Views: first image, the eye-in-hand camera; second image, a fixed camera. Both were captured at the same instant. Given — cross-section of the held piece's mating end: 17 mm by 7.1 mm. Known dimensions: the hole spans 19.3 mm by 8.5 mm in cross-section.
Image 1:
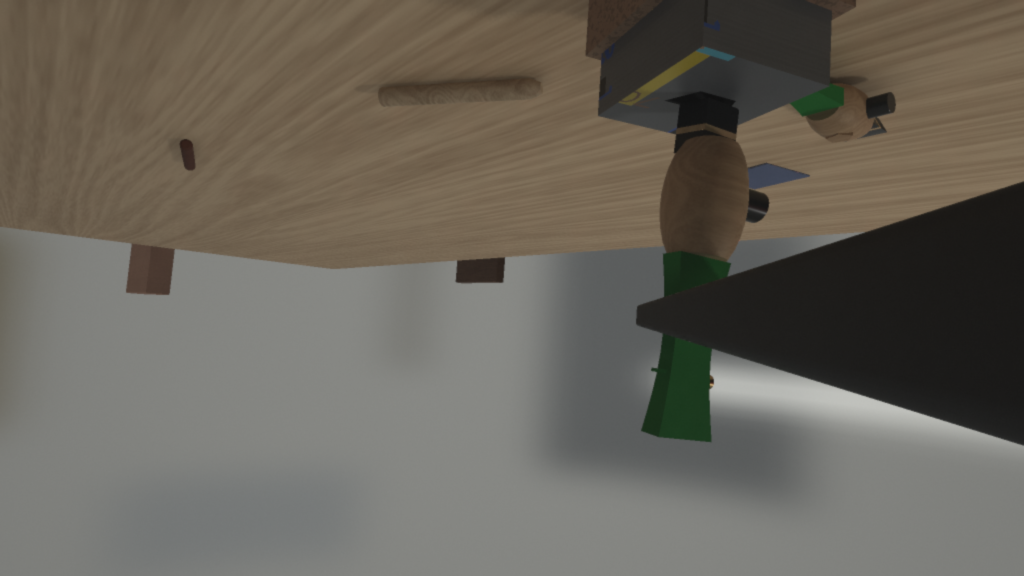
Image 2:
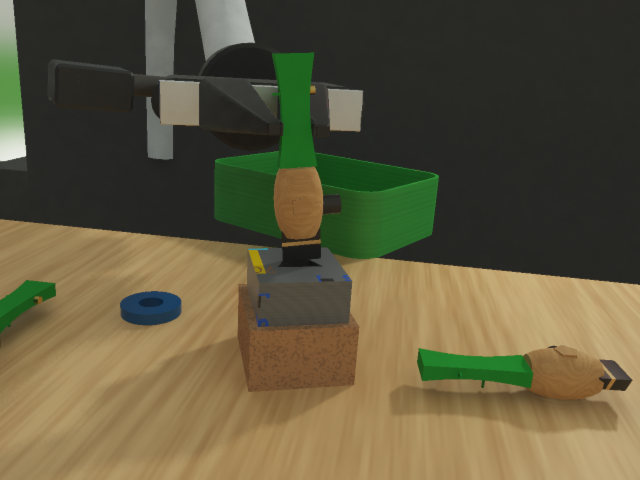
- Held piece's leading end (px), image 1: [714, 107]
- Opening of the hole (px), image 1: [706, 102]
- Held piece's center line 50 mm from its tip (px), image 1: [692, 293]
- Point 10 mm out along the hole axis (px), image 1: [704, 138]
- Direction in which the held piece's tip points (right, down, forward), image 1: [0.15, -0.98, 0.10]
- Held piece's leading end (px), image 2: [300, 257]
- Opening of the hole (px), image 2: [298, 263]
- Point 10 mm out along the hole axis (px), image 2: [299, 241]
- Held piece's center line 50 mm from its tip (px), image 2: [296, 144]
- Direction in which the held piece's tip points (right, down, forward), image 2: [0.03, 0.95, 0.30]
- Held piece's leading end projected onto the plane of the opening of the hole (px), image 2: [300, 261]
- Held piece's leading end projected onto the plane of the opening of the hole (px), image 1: [714, 101]
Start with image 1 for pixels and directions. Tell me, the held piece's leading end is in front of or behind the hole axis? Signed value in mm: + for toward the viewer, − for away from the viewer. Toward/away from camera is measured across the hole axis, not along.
0.6
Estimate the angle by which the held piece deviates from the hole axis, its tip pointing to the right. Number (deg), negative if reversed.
3.6
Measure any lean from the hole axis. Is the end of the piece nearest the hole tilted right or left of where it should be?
right
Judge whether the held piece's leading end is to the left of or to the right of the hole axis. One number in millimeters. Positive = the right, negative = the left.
2.1
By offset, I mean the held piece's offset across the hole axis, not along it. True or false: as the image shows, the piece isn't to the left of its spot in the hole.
True
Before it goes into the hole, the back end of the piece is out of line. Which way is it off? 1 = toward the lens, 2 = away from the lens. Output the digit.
1
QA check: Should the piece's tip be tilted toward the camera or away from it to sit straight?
The tip should be tilted 3.4° toward the camera.
